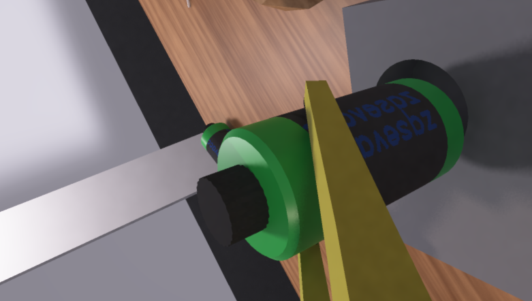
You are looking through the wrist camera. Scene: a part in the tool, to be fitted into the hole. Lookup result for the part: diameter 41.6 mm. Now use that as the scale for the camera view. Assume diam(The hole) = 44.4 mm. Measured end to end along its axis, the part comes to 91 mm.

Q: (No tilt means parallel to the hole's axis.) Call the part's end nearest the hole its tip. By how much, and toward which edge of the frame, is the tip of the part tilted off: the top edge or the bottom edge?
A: 3.7° toward the bottom edge
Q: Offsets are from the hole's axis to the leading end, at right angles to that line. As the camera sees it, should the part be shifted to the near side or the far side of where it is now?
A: the far side
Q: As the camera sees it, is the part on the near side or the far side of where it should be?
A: the near side
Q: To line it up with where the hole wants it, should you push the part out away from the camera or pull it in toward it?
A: Push out
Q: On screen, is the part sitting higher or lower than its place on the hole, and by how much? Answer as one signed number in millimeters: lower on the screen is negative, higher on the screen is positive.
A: -6.3 mm
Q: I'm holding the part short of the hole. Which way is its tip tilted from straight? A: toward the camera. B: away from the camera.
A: B
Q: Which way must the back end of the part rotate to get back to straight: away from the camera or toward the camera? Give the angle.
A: Away from the camera, 4.6°
